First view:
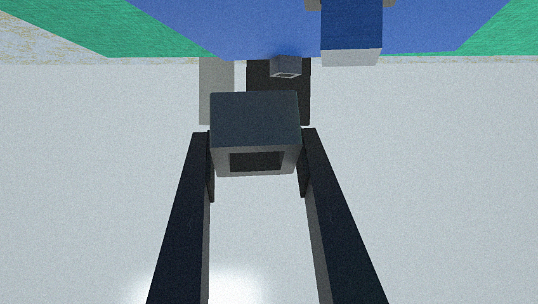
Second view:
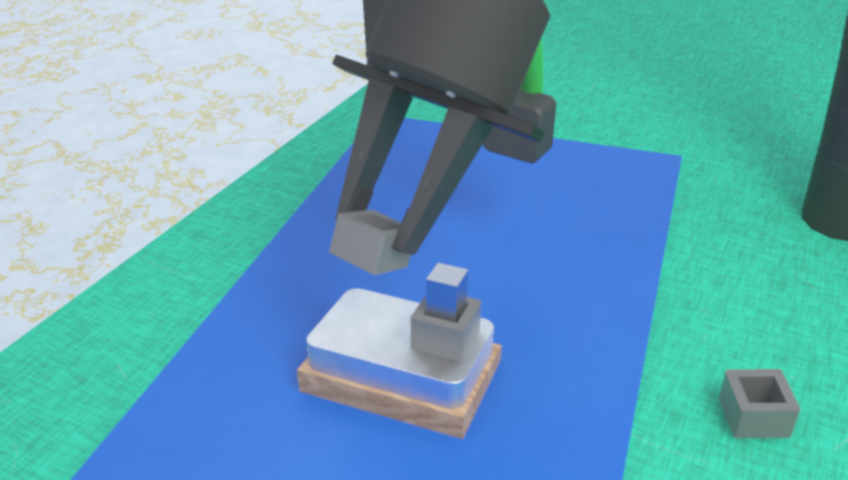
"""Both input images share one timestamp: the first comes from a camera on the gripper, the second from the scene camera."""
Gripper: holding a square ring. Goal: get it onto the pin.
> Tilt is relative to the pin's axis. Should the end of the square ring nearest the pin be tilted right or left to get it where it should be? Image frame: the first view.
right
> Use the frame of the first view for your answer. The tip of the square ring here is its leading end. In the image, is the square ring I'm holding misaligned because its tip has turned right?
No
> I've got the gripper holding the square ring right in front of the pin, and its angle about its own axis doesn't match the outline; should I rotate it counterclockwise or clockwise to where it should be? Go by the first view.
Rotate it 13° counterclockwise.
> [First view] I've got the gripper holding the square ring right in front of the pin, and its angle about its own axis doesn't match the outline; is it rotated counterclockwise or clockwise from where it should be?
It's rotated 13° clockwise from where it should be.
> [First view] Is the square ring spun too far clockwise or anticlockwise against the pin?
clockwise
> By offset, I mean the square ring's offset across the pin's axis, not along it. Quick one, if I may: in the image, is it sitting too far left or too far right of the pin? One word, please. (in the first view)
left
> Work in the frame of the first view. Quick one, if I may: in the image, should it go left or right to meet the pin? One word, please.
right
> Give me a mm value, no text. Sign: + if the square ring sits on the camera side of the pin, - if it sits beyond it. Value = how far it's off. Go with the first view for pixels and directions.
-25.3
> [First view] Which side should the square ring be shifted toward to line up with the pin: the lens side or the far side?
the lens side
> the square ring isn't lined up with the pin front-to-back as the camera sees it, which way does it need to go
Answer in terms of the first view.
forward, toward the camera
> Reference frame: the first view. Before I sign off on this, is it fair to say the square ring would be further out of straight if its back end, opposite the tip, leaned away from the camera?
No
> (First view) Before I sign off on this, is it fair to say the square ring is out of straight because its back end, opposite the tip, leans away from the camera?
No
